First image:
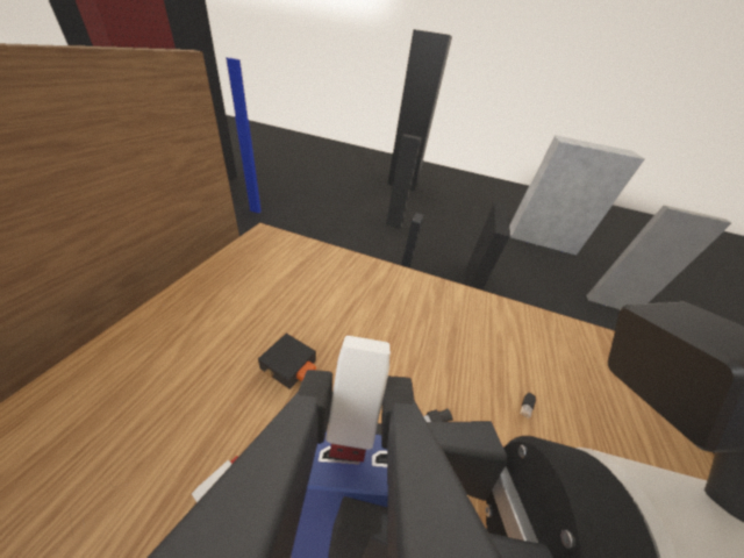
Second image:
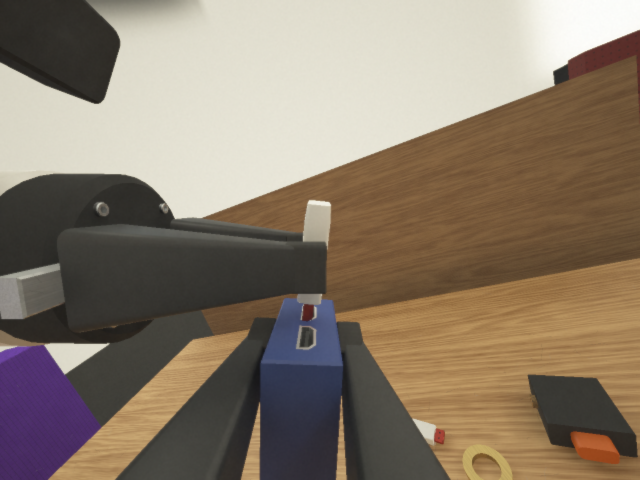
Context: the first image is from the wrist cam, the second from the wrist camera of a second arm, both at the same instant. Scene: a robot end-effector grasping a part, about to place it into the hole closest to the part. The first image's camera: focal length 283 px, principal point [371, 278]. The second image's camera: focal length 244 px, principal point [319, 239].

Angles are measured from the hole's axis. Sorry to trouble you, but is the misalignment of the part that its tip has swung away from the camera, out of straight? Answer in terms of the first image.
No
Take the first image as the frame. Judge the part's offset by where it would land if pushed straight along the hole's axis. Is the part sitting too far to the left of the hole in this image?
No
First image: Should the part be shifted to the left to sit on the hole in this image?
Yes
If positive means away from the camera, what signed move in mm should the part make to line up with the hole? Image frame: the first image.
+0.8 mm
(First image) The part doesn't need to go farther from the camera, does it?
Yes, it does.
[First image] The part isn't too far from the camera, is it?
No, it isn't.
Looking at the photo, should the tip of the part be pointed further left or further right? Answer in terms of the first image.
It should be pointed further right.
